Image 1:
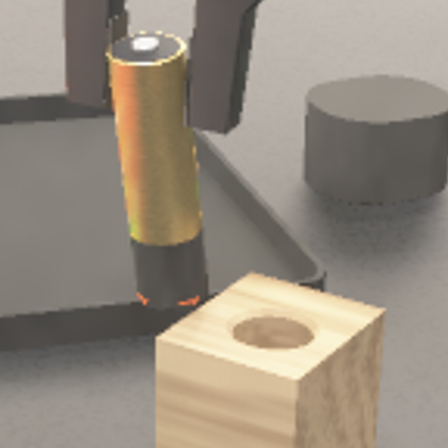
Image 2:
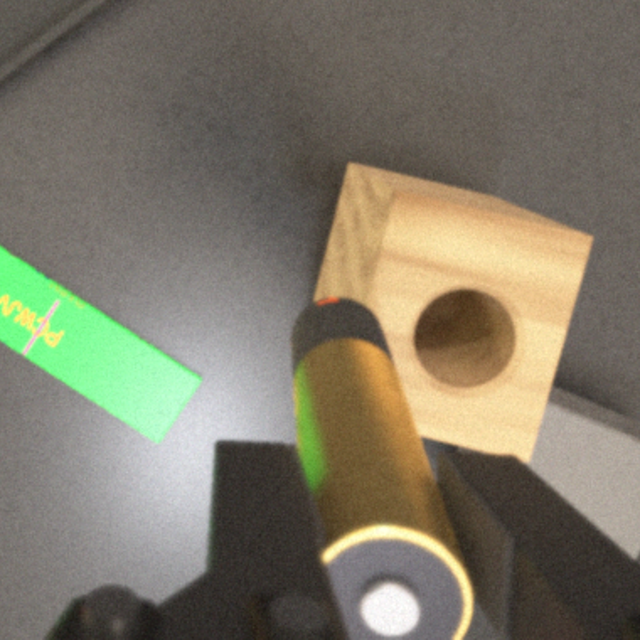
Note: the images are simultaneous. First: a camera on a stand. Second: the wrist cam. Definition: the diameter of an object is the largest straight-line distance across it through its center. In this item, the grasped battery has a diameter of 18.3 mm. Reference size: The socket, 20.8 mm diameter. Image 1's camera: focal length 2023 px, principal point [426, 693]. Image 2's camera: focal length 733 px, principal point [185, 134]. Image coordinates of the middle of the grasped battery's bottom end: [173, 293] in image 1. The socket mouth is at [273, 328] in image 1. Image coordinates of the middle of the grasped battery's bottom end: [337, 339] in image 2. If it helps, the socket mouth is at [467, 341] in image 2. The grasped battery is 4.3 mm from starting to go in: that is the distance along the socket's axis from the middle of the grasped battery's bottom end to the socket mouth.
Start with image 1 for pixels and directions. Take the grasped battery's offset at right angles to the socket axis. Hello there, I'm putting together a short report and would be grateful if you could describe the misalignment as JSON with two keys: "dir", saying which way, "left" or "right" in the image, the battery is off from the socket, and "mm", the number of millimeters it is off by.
{"dir": "left", "mm": 25}
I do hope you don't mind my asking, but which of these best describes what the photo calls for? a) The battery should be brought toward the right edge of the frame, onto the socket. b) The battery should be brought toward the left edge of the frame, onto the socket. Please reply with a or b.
a
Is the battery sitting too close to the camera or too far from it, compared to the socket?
Too far
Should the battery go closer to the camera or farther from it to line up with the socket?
Closer
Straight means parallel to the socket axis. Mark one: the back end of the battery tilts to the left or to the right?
left
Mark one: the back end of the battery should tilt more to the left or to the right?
right
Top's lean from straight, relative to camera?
5° toward the camera.
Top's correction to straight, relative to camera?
5° away from the camera.
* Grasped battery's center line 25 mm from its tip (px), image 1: [163, 203]
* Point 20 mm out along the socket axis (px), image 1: [276, 255]
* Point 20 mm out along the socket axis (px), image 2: [506, 381]
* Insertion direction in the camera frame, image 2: [0.04, -0.07, 1.00]
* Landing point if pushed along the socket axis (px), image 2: [333, 332]
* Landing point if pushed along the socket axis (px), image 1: [173, 308]
